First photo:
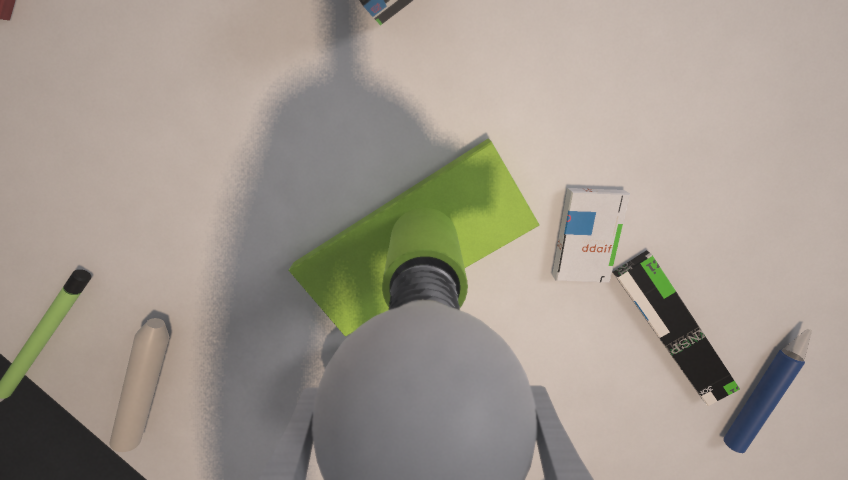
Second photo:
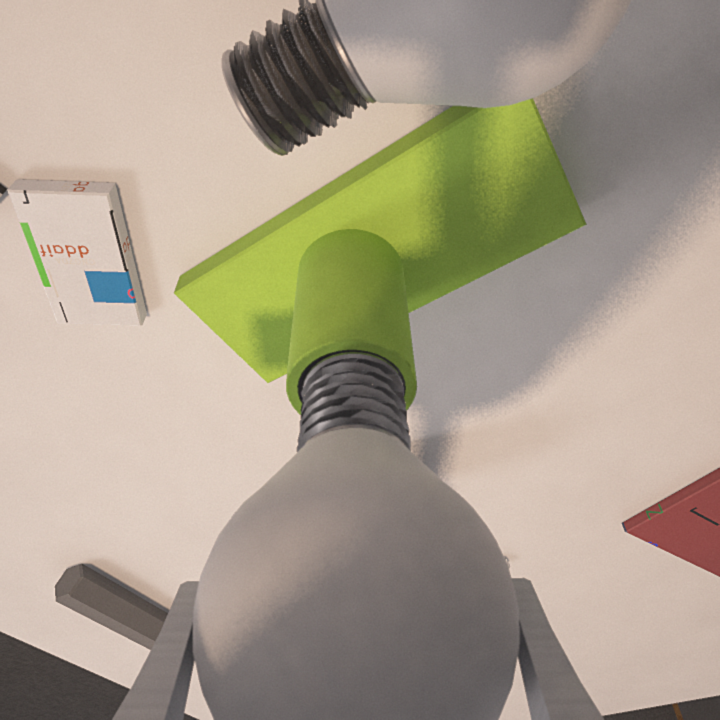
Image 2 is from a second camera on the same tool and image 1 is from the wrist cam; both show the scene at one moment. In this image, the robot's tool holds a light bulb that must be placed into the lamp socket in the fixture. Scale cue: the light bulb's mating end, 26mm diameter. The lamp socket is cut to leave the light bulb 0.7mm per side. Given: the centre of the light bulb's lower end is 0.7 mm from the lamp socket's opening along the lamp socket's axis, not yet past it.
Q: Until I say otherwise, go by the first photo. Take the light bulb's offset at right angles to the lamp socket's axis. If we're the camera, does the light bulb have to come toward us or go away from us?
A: toward us
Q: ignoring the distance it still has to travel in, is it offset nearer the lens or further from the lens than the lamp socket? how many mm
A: further from the lens, 1.1 mm
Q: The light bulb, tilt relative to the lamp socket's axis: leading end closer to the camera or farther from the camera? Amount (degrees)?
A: 3° closer
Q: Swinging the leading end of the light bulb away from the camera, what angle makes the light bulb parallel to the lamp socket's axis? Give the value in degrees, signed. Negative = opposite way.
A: +3
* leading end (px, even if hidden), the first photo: (423, 292)
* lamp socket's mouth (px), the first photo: (424, 288)
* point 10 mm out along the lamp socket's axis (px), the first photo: (425, 302)
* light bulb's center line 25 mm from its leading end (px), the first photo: (424, 332)
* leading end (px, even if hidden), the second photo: (353, 389)
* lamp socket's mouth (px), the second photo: (351, 390)
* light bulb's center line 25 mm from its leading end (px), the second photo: (354, 466)
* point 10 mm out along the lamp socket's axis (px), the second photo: (351, 419)
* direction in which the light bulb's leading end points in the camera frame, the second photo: [-0.01, -0.65, 0.76]
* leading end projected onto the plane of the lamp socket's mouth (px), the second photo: (353, 387)
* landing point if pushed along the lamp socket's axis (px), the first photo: (423, 291)
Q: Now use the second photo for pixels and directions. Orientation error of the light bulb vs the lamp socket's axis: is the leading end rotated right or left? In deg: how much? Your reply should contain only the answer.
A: 0°
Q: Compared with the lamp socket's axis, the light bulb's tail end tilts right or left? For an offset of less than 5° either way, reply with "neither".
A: neither
